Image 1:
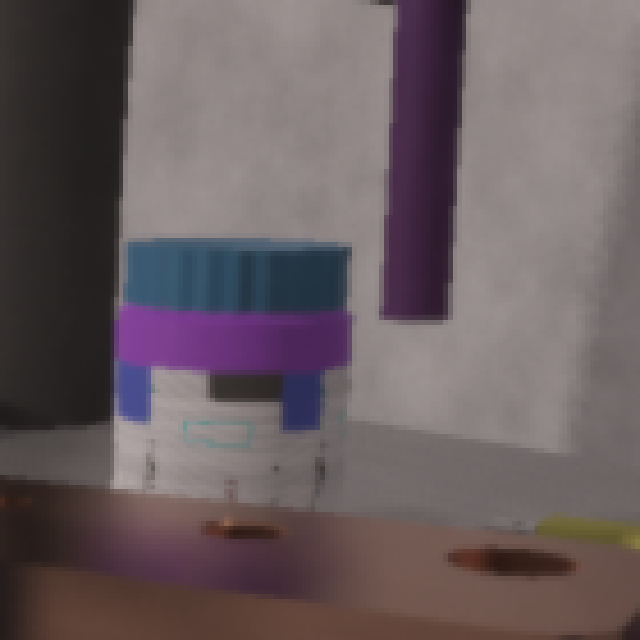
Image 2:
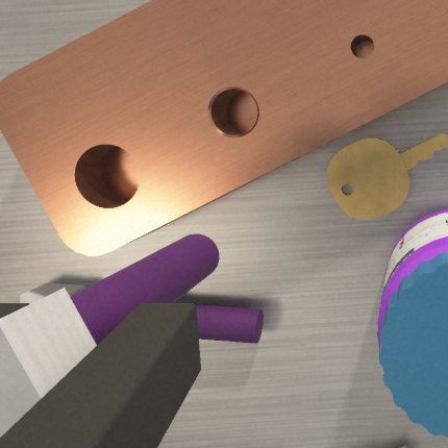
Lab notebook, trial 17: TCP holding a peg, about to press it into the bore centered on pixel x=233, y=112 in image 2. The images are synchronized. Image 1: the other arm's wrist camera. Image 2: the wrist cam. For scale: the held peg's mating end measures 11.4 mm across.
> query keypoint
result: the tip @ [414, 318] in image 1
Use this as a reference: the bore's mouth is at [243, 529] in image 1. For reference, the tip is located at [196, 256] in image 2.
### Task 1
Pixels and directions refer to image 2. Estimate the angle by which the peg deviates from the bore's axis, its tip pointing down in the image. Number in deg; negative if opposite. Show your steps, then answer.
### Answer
Tip at [196, 256]
50 mm back along its center line: [93, 322]
If it were straight, that would be at [91, 326]
The difference has a component of 3.2 px up in the image
At about 5.86 px/mm, that's 3.2 / 5.86 = 0.5 mm
Its tail end leans asin(0.5 / 50) = 1° that way, so its tip points down in the image
So: 1
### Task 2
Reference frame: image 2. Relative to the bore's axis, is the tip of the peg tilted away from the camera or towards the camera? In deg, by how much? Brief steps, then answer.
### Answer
Tip at [196, 256]
50 mm back along its center line: [93, 322]
If it were straight, that would be at [91, 326]
The difference has a component of 3.0 px towards the camera
At about 5.82 px/mm, that's 3.0 / 5.82 = 0.5 mm
Its tail end leans asin(0.5 / 50) = 1° that way, so its tip points away from the camera
So: away, 1°
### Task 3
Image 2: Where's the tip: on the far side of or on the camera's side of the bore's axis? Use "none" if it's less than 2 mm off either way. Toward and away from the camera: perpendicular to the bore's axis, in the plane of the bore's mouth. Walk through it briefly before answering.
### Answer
Image 2: tip at [196, 256], bore at [233, 112]
Image 1: tip at [414, 318], bore at [243, 529]
Let g be the gap along the axis, d the offset away from image 2's camera, and s the offset downward in image 2
s ≈ 33.7 mm
In image 2 it looks 10.1 mm out along the axis: 0.28 g + 0.91 d - 0.3 s = 10.1
In image 1 it looks 36.5 mm out along the axis: 0.98 g - 0.1 d + 0.18 s = 36.5
Solving: g = 32.3 mm, d = 12.3 mm
So: far side
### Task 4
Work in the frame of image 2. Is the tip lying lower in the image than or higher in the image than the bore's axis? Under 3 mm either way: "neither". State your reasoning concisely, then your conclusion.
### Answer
Tip at [196, 256], bore at [233, 112]
Gap along the axis ≈ 32.3 mm
Pushed straight in, it lands at [234, 231]
Its miss has a component of 112.8 px down in the image
Scale that way ≈ 3.35 px/mm
Offset = 112.8 / 3.35 = 33.7 mm
So: lower
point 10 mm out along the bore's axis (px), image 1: [246, 468]
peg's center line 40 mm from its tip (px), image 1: [428, 70]
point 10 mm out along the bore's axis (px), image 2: [223, 112]
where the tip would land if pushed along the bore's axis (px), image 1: [401, 507]
